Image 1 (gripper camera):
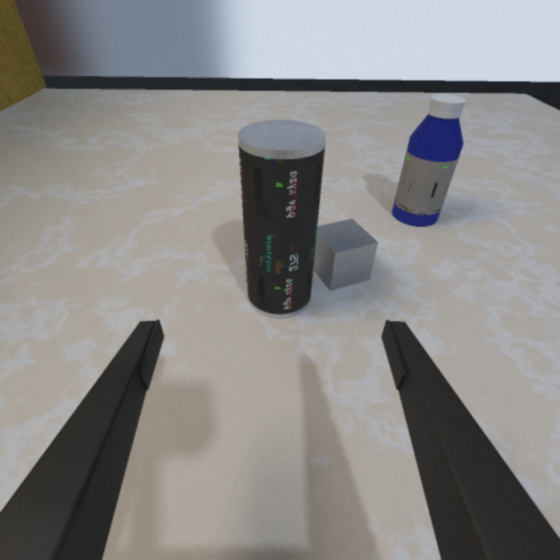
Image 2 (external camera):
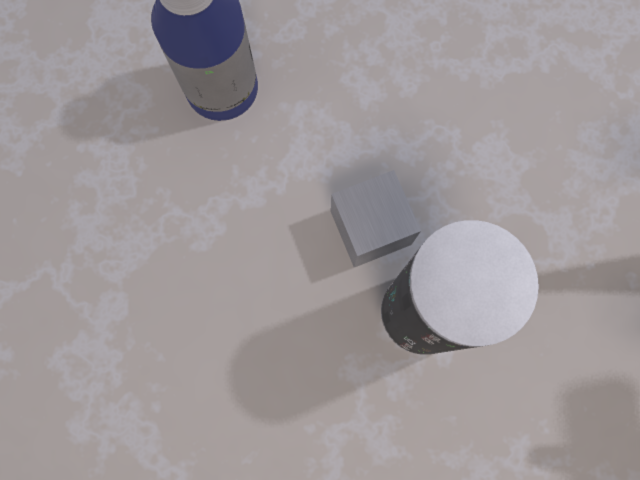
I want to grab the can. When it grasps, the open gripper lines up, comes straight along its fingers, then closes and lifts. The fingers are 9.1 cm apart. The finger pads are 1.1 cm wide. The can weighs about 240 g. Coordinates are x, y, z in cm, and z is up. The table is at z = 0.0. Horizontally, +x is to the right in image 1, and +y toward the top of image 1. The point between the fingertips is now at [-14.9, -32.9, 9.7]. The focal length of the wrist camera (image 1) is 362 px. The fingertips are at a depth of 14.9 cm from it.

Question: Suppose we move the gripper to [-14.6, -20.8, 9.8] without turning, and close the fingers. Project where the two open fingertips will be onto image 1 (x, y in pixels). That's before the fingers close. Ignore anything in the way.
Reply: [212, 189] and [349, 190]

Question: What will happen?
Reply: It's held firmly, and lifts cleanly.
